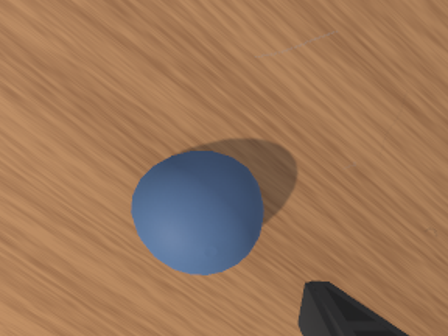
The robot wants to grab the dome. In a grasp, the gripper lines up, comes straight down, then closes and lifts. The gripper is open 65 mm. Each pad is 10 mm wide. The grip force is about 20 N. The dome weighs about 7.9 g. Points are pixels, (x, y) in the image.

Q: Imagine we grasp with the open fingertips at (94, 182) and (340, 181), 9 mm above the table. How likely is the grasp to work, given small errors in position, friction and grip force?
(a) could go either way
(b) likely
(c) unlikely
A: c
